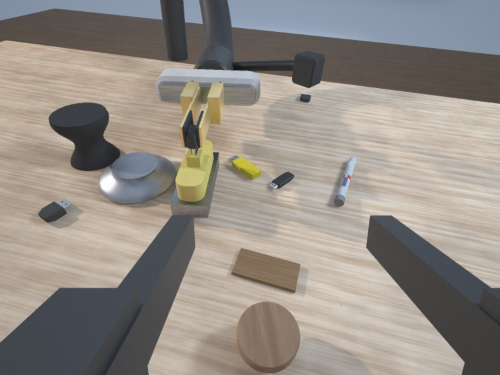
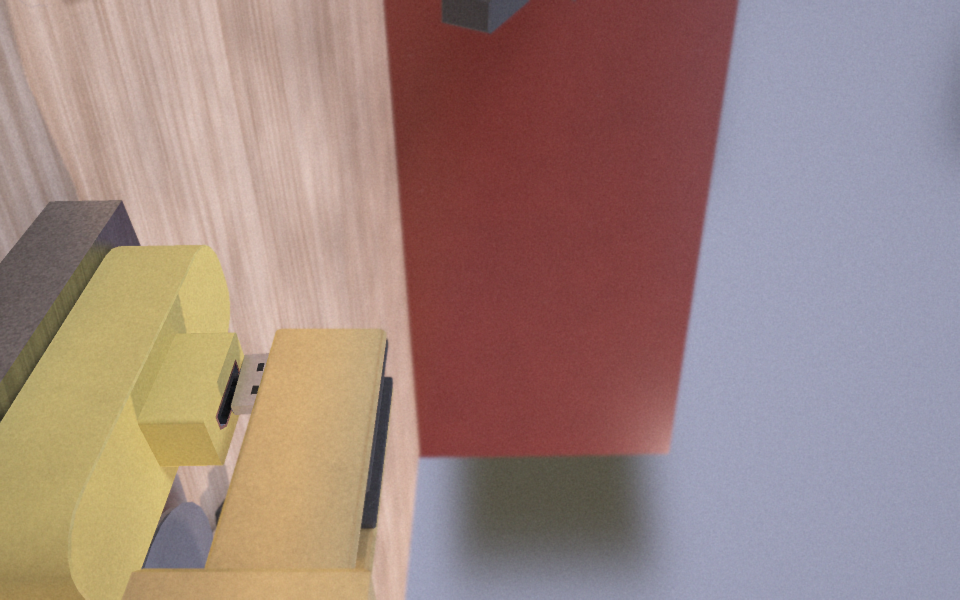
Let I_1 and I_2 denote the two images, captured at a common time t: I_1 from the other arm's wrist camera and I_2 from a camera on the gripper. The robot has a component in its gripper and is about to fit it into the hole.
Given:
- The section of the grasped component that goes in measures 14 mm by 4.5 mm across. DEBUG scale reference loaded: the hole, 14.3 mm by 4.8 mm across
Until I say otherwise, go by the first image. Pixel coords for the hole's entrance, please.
(194, 150)

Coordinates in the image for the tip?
(194, 151)

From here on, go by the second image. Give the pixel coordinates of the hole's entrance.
(229, 396)

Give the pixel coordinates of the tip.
(240, 387)

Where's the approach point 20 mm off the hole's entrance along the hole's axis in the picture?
(327, 395)

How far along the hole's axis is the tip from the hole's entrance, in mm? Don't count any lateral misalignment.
1.3 mm

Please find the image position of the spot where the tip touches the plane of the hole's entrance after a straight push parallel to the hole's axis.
(233, 387)

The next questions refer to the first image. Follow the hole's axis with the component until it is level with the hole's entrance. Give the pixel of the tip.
(194, 152)

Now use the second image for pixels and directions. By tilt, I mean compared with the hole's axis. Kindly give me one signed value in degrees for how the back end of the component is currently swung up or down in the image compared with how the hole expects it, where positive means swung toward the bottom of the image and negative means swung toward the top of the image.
-3.1°

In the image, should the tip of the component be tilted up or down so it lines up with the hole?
up

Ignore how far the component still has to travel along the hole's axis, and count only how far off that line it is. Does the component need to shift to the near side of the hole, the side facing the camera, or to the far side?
near

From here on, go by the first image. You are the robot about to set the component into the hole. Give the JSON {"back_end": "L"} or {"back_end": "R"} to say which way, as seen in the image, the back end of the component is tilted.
{"back_end": "R"}

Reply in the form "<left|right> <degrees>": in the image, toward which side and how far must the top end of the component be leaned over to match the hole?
left 1.7
